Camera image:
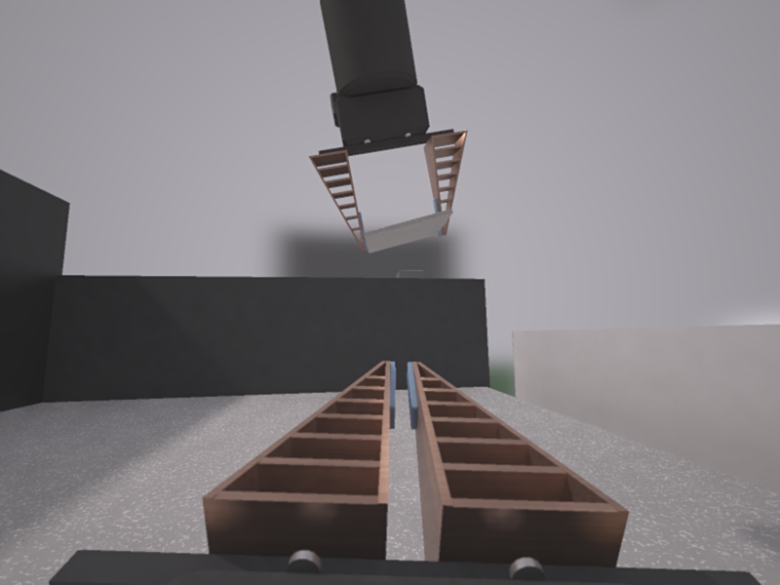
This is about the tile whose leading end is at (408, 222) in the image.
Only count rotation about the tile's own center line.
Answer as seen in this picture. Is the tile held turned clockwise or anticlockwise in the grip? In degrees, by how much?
5 deg anticlockwise
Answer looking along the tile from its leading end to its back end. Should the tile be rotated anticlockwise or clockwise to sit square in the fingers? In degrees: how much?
5 deg clockwise
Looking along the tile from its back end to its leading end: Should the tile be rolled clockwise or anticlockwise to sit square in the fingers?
anticlockwise
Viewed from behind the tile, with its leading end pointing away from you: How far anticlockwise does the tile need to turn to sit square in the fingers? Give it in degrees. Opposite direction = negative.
5
